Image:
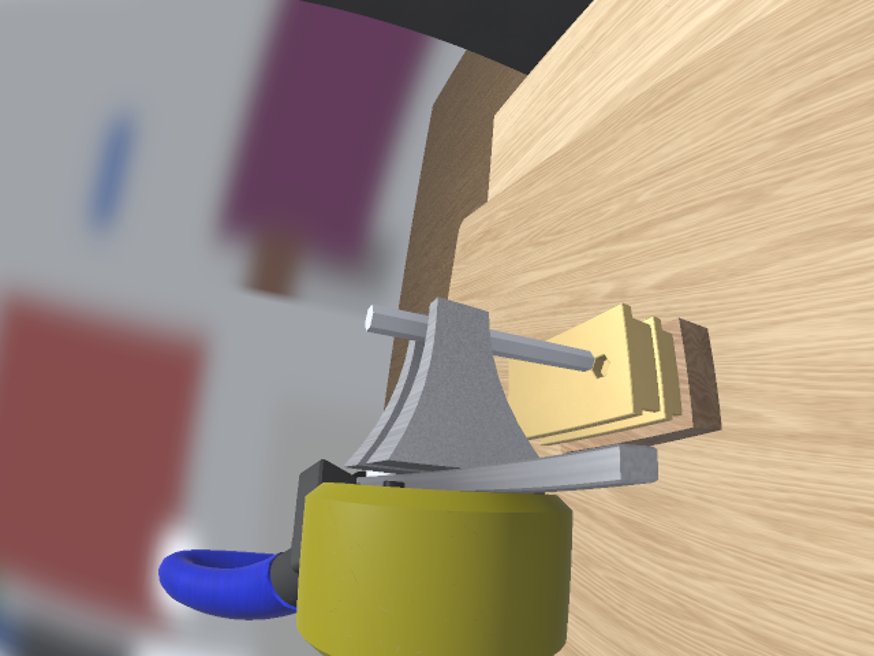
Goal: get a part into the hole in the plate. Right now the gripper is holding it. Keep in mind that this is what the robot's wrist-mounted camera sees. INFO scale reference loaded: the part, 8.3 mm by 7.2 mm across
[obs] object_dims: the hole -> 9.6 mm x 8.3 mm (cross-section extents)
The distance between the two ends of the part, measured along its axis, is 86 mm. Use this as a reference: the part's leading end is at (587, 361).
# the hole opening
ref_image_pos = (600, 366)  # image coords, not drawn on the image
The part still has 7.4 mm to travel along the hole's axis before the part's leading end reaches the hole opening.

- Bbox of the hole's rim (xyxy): [592, 355, 608, 377]
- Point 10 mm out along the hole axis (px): (582, 362)
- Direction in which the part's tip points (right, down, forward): [0.90, 0.18, 0.39]
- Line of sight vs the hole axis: 44.2°
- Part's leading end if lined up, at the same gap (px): (587, 363)
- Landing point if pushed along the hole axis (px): (600, 364)
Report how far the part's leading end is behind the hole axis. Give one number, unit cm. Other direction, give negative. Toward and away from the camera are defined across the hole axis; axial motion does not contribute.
0.04
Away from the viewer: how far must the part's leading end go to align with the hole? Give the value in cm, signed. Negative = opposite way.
-0.04
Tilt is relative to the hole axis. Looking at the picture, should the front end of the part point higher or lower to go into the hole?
lower
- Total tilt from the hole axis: 2.6°
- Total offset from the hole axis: 0.07 cm
